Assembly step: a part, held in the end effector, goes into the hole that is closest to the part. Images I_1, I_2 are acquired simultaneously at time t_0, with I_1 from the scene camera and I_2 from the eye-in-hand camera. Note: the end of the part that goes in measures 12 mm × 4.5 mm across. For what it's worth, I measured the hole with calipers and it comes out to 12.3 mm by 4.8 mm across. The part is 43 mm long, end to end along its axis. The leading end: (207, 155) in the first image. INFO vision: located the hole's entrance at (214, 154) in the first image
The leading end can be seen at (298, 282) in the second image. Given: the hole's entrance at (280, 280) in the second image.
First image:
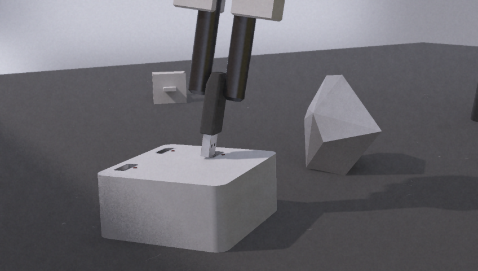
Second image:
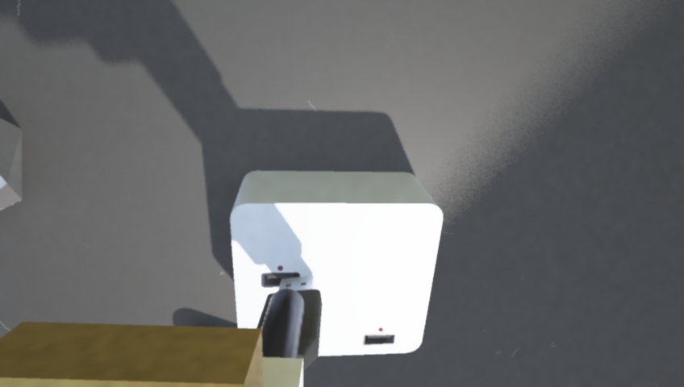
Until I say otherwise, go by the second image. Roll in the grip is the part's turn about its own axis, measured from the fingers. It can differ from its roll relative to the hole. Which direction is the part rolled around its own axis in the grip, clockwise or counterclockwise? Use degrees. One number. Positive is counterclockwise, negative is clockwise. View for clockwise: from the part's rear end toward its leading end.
8
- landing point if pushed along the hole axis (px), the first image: (207, 156)
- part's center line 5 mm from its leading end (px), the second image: (297, 289)
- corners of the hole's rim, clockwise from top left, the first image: (204, 156), (214, 151), (223, 152), (213, 157)
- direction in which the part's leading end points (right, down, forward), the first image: [-0.14, 0.98, 0.15]
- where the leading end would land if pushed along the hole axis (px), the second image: (298, 281)
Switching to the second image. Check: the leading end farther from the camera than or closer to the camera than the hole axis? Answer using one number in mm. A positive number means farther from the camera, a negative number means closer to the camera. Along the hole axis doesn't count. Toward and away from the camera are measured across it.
0
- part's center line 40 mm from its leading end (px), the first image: (218, 78)
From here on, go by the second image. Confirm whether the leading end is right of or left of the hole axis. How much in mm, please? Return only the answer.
right, 6 mm
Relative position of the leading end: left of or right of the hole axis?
right
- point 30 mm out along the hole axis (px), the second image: (276, 341)
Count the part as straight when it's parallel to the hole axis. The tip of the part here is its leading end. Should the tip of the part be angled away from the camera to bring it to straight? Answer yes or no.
no
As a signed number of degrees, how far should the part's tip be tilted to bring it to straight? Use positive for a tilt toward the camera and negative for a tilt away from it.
+8°
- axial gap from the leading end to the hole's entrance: 1 mm
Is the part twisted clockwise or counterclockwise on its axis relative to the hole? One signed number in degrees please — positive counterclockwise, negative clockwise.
9
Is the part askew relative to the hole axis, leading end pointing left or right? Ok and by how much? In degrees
right, 6 degrees
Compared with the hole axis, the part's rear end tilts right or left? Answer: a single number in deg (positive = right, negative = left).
-6
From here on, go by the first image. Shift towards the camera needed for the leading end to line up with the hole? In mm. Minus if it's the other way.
-6
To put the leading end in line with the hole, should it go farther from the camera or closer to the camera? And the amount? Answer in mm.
farther, 6 mm
